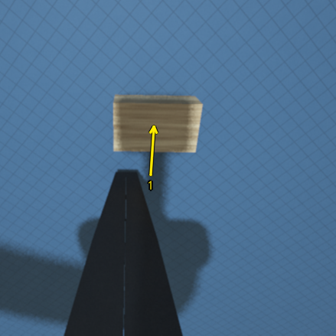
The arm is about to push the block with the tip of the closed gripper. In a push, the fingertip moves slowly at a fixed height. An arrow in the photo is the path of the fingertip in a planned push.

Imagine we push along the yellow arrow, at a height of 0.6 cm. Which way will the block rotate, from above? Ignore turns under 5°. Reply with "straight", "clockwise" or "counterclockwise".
straight
